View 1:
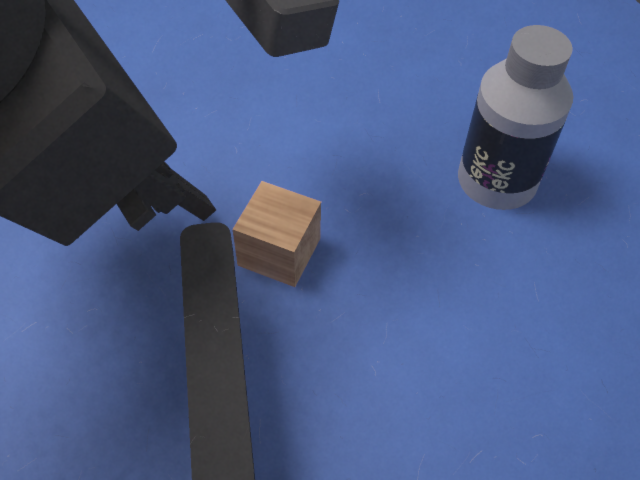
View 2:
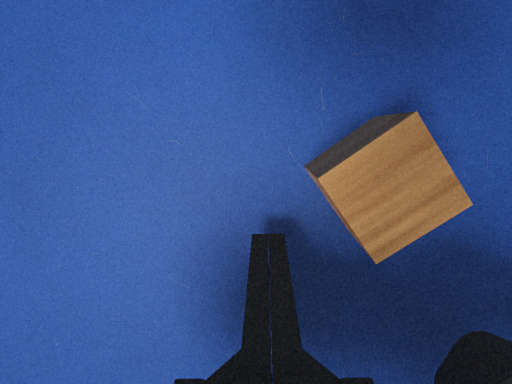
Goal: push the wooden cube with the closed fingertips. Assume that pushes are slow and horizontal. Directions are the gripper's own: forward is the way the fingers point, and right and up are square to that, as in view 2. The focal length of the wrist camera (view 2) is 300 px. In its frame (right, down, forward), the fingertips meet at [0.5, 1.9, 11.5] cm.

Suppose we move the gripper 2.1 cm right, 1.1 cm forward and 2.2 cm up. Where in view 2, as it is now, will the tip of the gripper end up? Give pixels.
[324, 175]

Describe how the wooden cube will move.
It slides, and turns clockwise by about 20° (seen from above).
